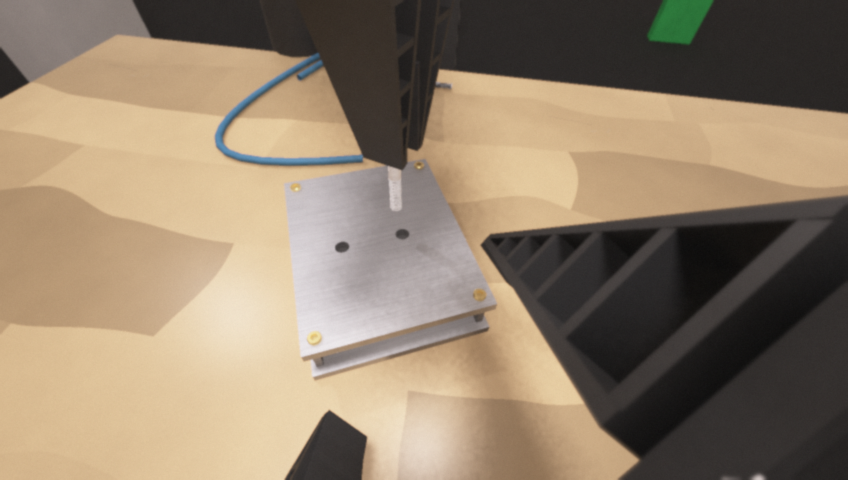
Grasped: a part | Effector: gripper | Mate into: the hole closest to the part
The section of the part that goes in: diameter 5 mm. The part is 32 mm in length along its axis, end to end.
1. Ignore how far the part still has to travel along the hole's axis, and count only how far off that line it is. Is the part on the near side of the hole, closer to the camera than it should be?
No
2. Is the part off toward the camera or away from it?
away
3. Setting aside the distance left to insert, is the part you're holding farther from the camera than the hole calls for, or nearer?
Farther
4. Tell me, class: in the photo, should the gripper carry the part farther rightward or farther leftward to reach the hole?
It should carry it farther rightward.
